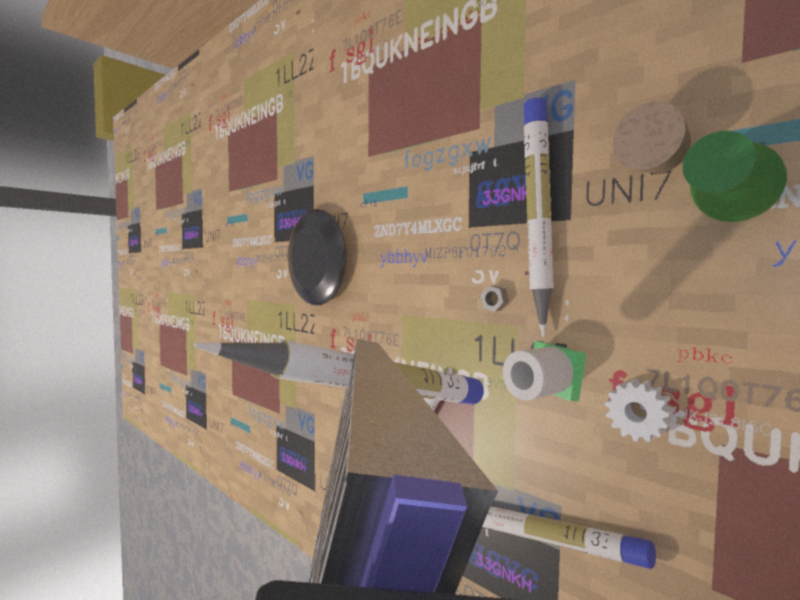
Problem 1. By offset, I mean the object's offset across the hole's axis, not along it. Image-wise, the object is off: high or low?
Low
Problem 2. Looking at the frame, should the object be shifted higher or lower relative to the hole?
Higher
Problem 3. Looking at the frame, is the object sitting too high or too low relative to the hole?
Too low
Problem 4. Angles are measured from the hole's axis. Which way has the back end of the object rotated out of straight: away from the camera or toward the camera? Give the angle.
Toward the camera, 8.8°
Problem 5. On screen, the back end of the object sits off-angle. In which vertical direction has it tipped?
Up
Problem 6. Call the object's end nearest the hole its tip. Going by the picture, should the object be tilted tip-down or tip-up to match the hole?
tip-up
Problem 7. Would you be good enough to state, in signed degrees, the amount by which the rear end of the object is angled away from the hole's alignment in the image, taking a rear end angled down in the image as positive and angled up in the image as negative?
-12.4°
